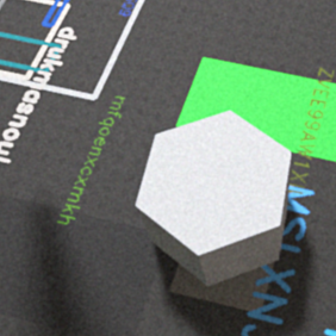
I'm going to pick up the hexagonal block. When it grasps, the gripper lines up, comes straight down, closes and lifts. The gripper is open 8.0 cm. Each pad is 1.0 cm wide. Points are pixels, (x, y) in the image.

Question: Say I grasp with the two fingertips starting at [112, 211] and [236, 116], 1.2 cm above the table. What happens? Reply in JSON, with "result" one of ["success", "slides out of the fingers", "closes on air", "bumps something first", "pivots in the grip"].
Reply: {"result": "slides out of the fingers"}
